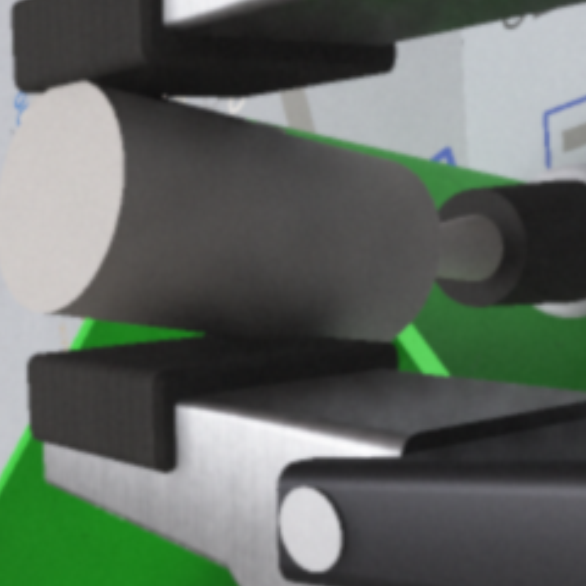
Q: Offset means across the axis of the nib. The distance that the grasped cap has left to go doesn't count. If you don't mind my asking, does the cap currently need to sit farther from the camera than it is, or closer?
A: farther

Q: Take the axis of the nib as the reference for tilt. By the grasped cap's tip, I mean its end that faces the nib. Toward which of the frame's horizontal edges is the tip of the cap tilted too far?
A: Toward the bottom edge
